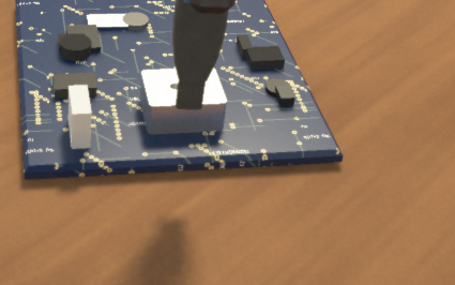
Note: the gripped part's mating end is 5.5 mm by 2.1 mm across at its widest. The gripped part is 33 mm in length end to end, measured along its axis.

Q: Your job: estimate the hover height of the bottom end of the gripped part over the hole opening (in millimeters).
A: 7 mm

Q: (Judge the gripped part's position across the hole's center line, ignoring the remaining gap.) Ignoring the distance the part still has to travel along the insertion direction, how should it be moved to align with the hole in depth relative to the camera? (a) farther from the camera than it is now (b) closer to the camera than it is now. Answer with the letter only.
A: a

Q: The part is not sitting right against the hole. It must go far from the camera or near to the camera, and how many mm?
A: Far from the camera, by 16 mm.

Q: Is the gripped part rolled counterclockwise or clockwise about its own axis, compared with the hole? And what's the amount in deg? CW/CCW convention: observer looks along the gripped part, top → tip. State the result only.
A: 0.0°

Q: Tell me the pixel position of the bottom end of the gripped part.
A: (188, 107)

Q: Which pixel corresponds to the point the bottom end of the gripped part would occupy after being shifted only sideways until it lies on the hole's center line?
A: (185, 60)

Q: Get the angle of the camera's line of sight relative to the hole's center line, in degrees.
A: 54.7°

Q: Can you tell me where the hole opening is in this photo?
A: (183, 86)

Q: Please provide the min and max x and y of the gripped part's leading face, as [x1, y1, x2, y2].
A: [174, 104, 202, 109]

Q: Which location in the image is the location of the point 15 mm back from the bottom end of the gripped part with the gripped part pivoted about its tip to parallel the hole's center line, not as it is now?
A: (194, 43)

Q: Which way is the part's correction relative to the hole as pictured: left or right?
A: Left

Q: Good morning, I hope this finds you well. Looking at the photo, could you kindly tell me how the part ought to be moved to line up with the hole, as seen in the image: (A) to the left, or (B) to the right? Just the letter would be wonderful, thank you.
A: A

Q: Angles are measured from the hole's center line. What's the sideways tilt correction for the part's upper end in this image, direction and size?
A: Left, 1.9°

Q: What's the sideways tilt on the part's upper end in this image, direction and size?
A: Right, 1.9°

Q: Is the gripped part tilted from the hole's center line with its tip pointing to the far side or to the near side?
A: near side

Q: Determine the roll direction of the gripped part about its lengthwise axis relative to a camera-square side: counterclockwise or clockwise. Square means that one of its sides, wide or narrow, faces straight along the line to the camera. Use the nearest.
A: counterclockwise

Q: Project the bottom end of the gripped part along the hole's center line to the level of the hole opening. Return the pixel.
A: (186, 133)
